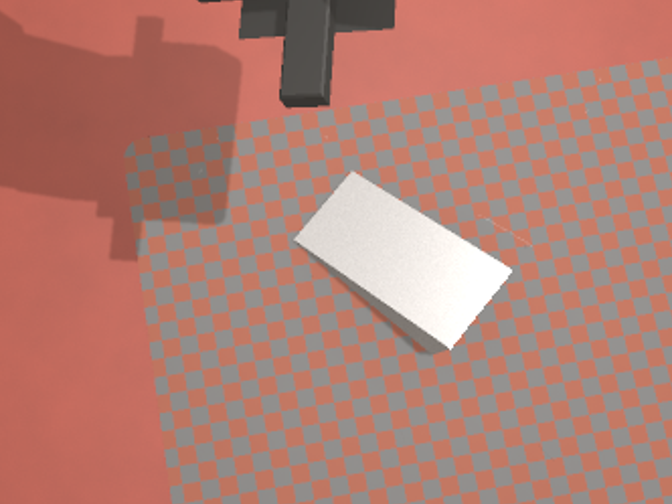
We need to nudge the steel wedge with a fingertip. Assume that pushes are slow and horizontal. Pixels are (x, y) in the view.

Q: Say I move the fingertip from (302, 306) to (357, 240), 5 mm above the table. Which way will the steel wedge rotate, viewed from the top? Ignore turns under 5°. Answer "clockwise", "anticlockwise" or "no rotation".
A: clockwise
